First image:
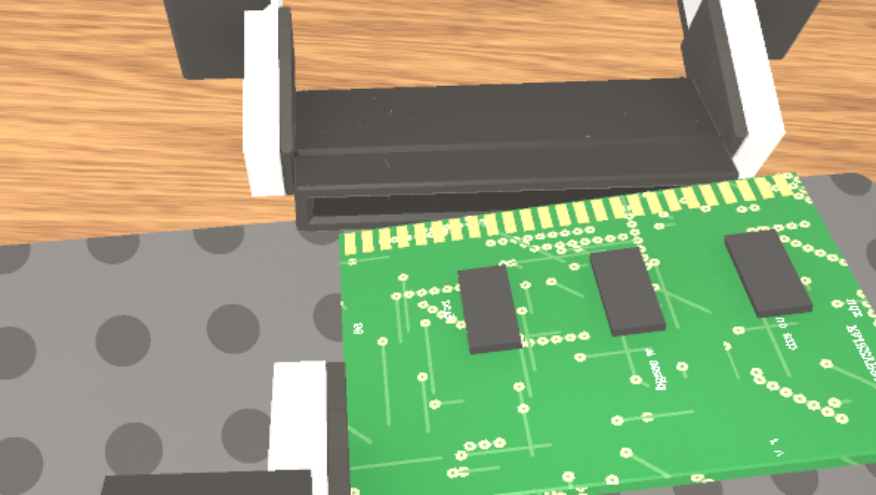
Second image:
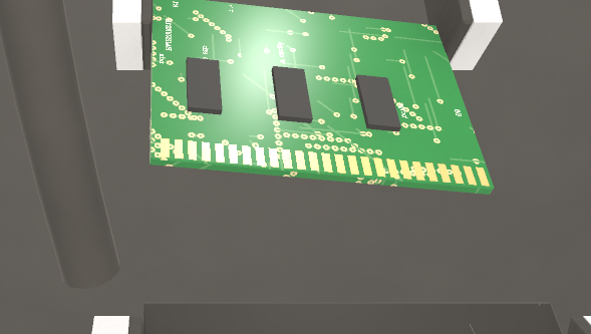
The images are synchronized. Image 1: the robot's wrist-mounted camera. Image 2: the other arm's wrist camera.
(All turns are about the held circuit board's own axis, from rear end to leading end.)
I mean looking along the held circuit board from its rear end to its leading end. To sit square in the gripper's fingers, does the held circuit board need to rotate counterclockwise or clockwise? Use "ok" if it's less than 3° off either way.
Clockwise

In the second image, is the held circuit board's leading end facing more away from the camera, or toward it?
Toward

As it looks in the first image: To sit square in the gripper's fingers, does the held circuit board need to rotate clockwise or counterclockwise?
Clockwise

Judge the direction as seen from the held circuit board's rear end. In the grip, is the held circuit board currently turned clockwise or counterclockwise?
Counterclockwise
